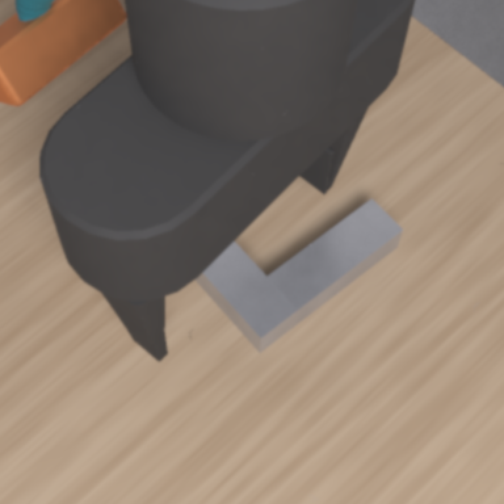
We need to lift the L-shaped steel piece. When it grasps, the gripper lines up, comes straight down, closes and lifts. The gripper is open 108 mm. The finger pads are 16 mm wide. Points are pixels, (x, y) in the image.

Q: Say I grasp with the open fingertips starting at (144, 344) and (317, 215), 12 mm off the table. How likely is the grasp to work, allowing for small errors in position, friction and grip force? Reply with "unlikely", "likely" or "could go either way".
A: likely
